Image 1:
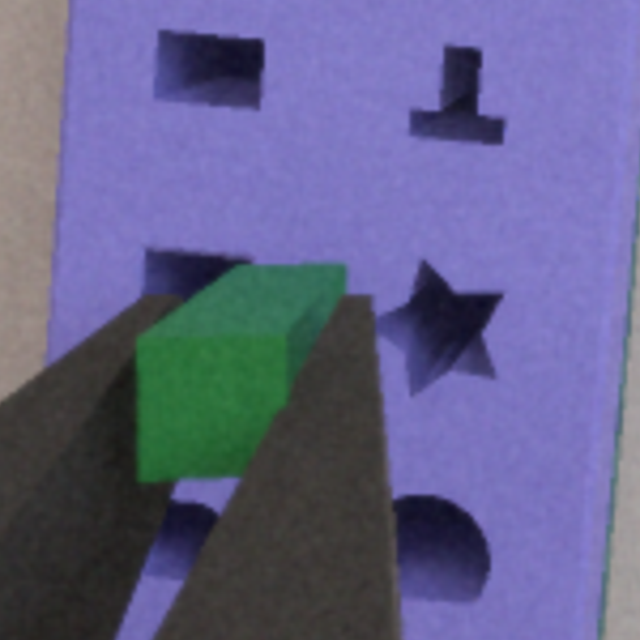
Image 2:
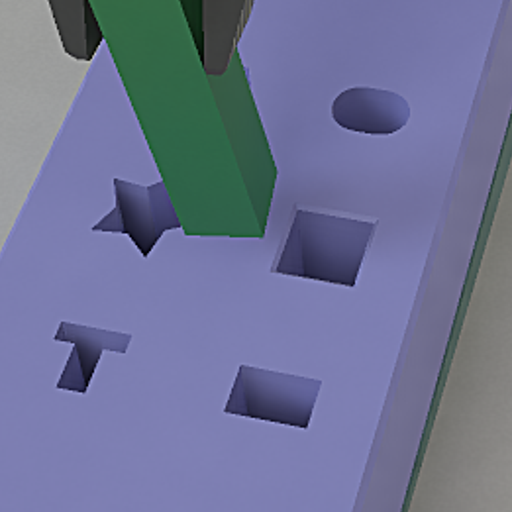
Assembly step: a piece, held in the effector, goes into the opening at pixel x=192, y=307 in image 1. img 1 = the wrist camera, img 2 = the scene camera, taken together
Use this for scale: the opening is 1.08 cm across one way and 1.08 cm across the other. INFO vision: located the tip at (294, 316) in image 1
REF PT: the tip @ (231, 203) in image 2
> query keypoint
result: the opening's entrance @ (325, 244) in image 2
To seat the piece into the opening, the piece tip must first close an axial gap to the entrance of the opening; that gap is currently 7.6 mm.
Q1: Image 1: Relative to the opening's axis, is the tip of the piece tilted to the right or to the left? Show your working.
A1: Tip at (294, 316)
50 mm back along its center line: (228, 390)
If it were straight, that would be at (155, 440)
The difference has a component of 72.4 px to the right
At about 13.08 px/mm, that's 72.4 / 13.08 = 5.5 mm
Its tail end leans asin(5.5 / 50) = 6° that way, so its tip points to the left
Final answer: left

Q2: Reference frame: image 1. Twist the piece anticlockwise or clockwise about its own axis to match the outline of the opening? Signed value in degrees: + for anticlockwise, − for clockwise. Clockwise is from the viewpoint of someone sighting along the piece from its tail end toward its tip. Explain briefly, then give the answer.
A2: Across its tip, its midline runs from (239, 318) to (348, 315)
Matched to the opening, that would run from (239, 312) to (348, 320)
So it's rolled about 6° anticlockwise
Final answer: -6

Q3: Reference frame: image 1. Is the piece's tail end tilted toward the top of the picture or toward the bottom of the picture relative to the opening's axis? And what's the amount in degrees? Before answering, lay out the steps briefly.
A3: Tip at (294, 316)
50 mm back along its center line: (228, 390)
If it were straight, that would be at (155, 440)
The difference has a component of 48.2 px toward the top of the picture
At about 12.73 px/mm, that's 48.2 / 12.73 = 3.8 mm
Its tail end leans asin(3.8 / 50) = 4° that way, so its tip points toward the bottom of the picture
Final answer: up, 4°

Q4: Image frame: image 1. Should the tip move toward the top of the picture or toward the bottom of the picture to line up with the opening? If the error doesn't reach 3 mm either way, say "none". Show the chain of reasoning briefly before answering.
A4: Tip at (294, 316), opening at (192, 307)
Gap along the axis ≈ 7.6 mm
Pushed straight in, it lands at (310, 302)
Its miss has a component of 4.4 px toward the top of the picture
Scale that way ≈ 9.66 px/mm
Offset = 4.4 / 9.66 = 0.5 mm
Final answer: none
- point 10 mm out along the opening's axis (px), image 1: (166, 326)
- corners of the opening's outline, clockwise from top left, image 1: (142, 250), (249, 260), (241, 364), (135, 354)
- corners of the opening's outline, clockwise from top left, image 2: (297, 206), (374, 220), (353, 283), (275, 269)
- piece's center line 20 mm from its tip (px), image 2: (197, 111)
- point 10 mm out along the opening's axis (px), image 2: (321, 198)
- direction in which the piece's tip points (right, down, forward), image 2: [0.12, 0.63, 0.77]
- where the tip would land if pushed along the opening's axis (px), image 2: (236, 238)

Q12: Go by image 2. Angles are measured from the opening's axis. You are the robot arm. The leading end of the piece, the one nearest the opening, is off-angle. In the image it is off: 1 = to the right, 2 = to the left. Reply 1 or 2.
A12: 1

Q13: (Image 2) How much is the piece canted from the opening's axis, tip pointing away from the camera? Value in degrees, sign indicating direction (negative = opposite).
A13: 2
